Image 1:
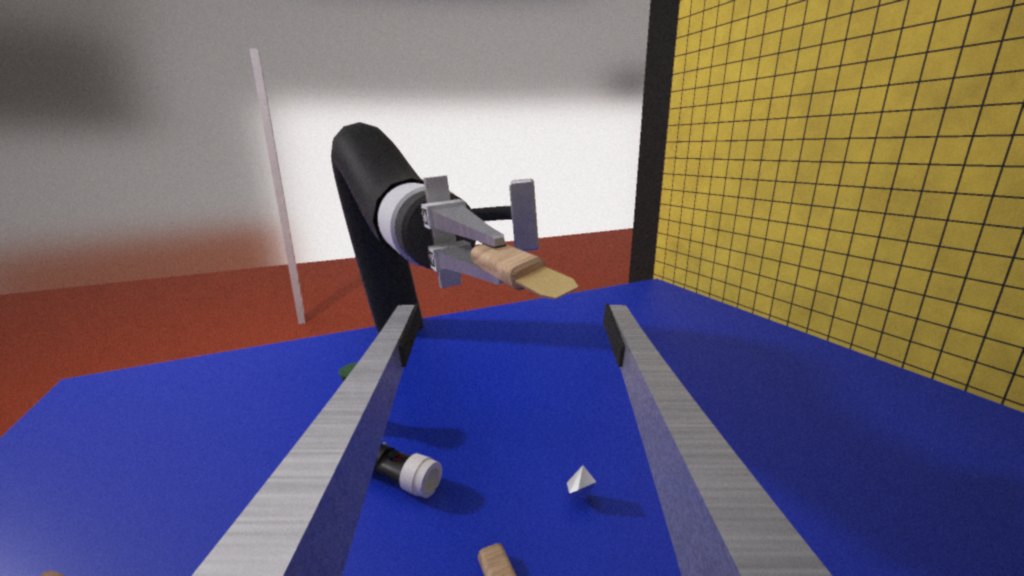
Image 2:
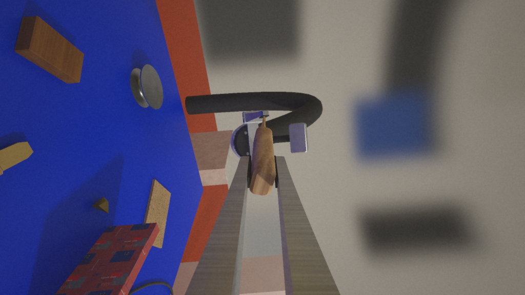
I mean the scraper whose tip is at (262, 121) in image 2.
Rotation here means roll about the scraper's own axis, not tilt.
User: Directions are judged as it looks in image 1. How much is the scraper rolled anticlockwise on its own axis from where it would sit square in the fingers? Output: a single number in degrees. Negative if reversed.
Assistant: 13
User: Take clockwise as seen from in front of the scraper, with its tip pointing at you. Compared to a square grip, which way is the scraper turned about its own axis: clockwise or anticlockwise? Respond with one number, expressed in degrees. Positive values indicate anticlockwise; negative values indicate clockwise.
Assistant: 13
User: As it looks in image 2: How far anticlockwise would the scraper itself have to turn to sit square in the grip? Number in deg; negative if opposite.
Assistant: 13
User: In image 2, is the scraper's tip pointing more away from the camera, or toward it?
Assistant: away
